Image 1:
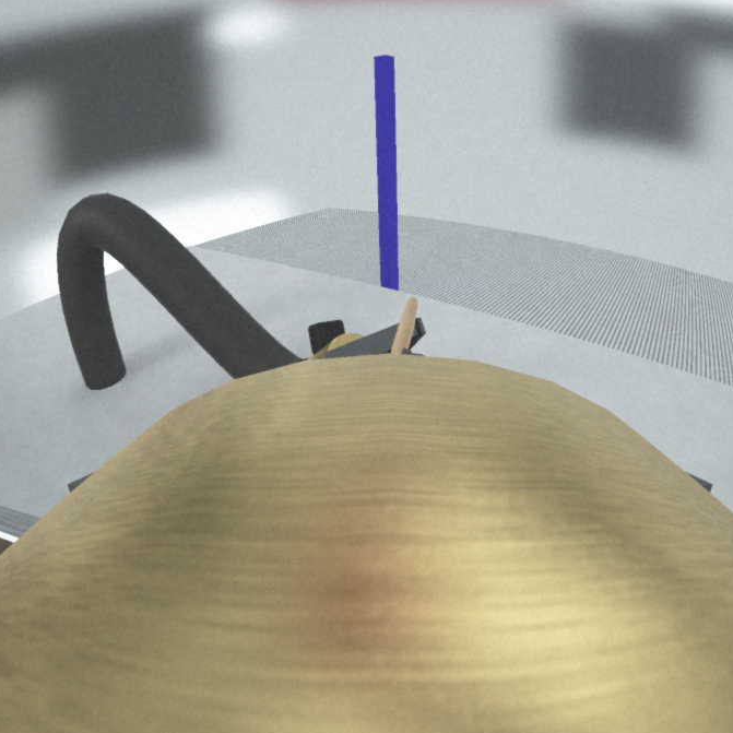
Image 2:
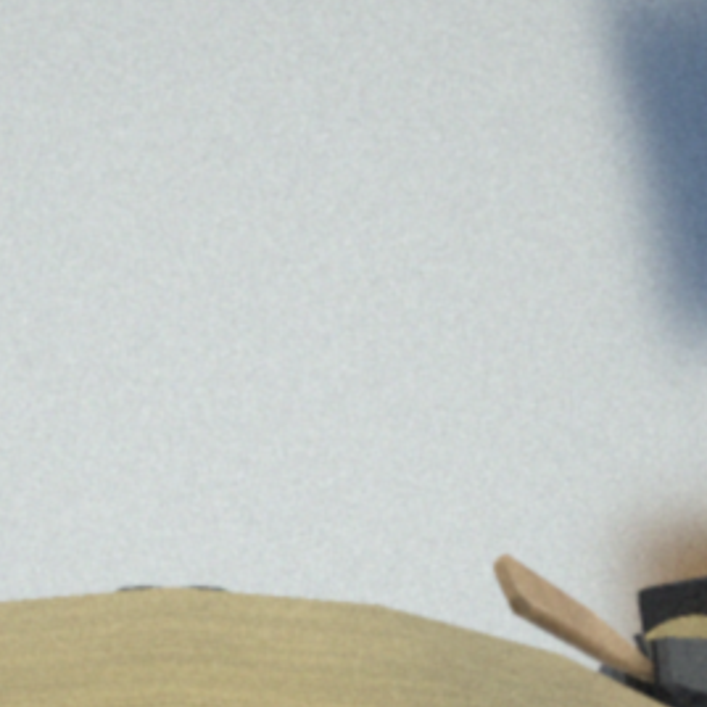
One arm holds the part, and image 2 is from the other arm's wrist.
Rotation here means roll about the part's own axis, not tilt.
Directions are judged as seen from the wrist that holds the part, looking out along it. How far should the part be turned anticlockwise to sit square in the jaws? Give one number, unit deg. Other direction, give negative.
20

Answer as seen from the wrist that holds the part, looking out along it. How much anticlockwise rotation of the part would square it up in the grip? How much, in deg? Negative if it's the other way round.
20
